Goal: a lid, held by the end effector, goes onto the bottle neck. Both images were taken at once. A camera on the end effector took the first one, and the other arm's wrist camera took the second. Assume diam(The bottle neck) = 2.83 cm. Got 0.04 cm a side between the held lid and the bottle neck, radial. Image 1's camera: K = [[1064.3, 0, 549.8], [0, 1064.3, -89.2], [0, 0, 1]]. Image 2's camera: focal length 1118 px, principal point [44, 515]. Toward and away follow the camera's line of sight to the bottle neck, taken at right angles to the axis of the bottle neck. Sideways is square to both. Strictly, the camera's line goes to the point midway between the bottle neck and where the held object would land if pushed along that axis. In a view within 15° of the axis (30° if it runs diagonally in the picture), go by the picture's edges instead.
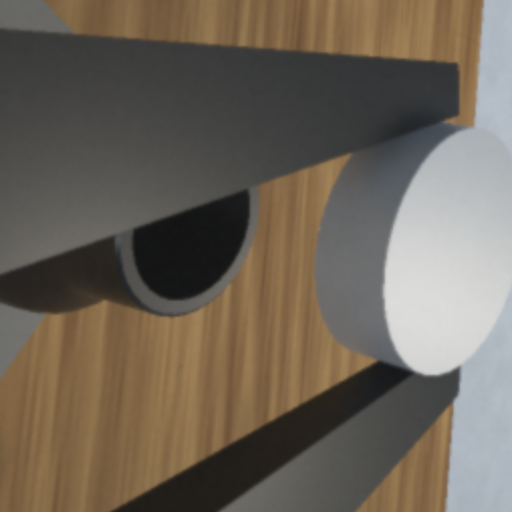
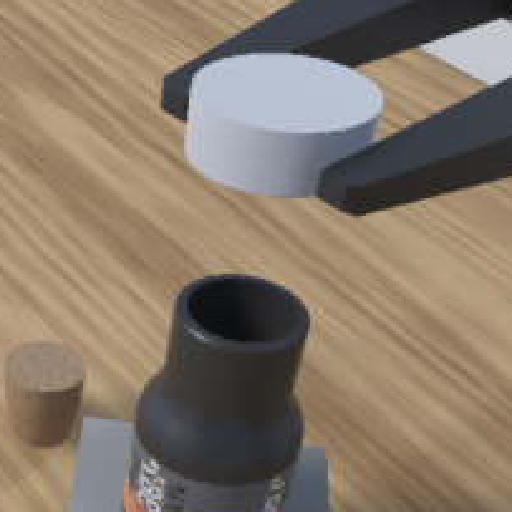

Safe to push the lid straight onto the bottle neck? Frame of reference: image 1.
No. Shift the lid 4.5 mm down in the image and 2.4 mm towards the camera. Then slide it straight on.
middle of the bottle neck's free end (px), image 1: [194, 223]
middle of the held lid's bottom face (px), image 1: [392, 232]
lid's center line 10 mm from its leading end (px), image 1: [449, 246]
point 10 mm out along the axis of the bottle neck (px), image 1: [239, 233]
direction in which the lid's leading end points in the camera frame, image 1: [-0.86, -0.03, 0.50]
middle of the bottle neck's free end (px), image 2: [242, 309]
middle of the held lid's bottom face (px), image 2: [275, 154]
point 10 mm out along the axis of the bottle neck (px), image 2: [251, 268]
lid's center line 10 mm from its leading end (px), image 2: [285, 100]
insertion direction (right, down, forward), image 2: [-0.05, 0.71, 0.70]
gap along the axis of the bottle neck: 36.9 mm
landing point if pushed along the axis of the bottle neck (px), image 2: [240, 323]
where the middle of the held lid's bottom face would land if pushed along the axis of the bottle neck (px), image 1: [214, 197]

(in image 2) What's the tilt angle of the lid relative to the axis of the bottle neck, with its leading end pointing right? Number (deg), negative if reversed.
+2
